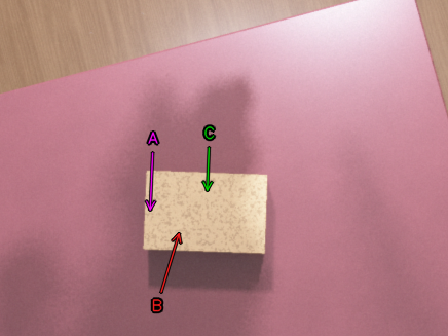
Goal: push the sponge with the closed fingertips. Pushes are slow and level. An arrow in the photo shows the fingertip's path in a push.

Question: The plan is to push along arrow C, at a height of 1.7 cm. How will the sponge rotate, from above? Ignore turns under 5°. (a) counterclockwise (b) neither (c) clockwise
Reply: b
